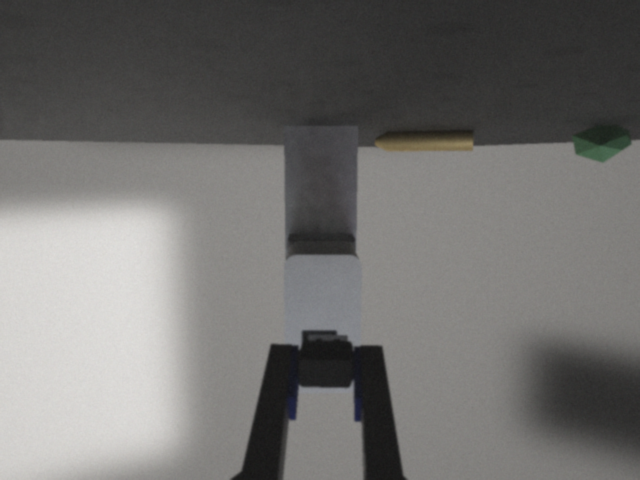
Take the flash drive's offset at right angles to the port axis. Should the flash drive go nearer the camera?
No
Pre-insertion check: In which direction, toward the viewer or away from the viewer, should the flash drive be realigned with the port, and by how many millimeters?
Away from the viewer, 9.7 mm
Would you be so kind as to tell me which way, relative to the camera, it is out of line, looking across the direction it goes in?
Toward the camera
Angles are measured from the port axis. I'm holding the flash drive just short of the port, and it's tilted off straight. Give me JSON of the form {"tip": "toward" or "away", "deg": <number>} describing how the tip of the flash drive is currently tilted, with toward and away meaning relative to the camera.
{"tip": "away", "deg": 7}
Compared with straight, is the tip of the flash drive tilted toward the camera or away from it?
The tip is tilted 7° away from the camera.
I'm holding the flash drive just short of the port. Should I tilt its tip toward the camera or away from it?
Toward the camera.
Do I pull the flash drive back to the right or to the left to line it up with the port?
left
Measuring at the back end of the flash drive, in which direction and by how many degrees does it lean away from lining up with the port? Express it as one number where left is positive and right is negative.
+3°
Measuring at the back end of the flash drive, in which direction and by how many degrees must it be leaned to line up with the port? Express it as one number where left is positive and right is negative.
-3°
